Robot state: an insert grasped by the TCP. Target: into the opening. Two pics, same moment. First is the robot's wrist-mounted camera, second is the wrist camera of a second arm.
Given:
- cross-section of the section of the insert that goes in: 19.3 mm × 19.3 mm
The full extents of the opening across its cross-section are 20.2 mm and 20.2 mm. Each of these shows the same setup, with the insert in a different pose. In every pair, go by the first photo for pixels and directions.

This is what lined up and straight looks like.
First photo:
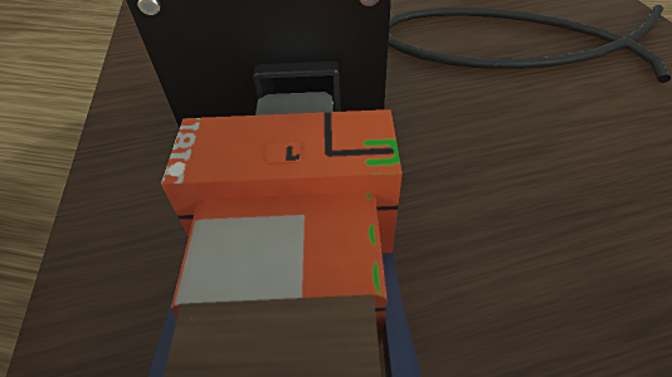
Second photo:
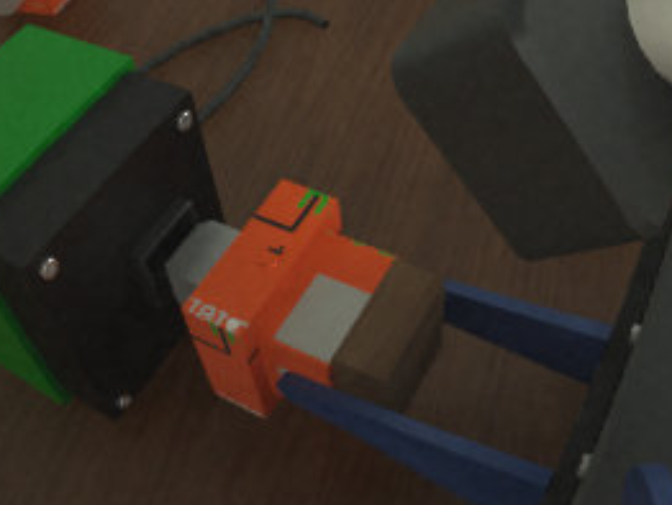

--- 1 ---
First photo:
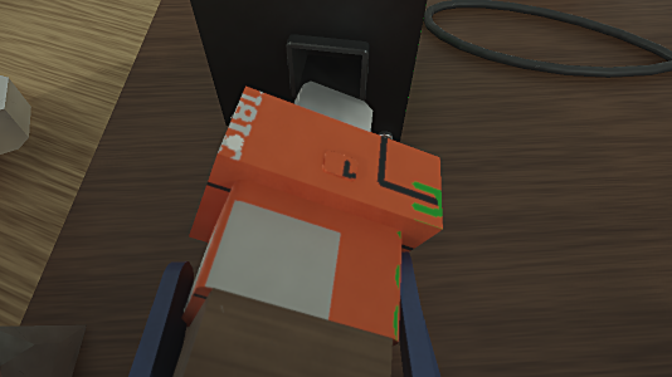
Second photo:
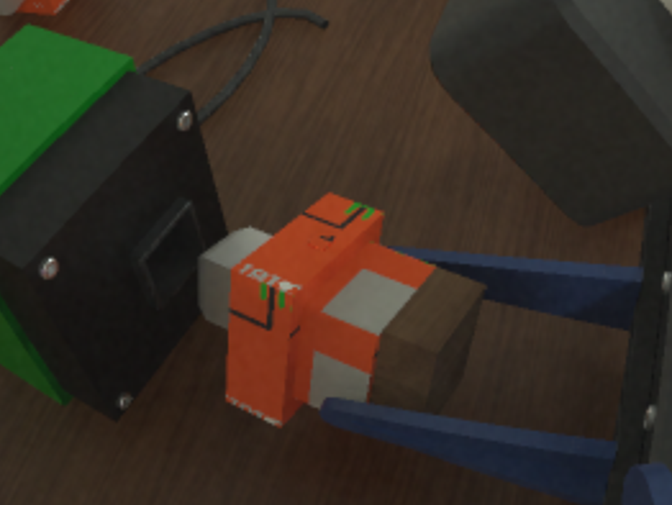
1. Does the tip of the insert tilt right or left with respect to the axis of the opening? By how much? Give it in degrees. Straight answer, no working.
0°
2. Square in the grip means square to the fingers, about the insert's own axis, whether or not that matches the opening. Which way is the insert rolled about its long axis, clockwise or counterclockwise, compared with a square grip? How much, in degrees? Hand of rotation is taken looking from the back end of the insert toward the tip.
23° clockwise
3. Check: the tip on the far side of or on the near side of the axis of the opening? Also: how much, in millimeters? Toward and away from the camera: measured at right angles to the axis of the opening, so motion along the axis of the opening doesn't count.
0.4 mm to the near side
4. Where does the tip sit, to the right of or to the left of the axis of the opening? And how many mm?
2.1 mm right
